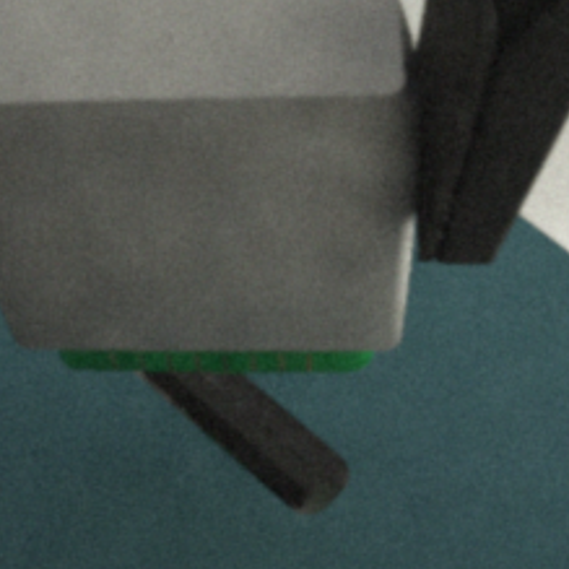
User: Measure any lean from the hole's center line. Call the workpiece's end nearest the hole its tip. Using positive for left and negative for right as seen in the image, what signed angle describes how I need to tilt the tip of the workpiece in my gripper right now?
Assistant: 4°
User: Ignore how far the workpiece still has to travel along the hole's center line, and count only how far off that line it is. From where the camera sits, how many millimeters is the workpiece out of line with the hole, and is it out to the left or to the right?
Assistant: 1.1 mm, to the left
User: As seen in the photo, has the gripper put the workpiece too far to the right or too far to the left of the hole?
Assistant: It has put it too far to the left.
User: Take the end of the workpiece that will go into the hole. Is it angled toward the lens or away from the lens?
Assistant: Toward the lens
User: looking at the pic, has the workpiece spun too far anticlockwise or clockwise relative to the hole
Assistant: anticlockwise
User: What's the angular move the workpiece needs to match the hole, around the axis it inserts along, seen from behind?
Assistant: 41 degrees clockwise
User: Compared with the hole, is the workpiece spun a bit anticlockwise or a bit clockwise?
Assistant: anticlockwise
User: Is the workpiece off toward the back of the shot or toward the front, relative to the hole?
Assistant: Toward the back
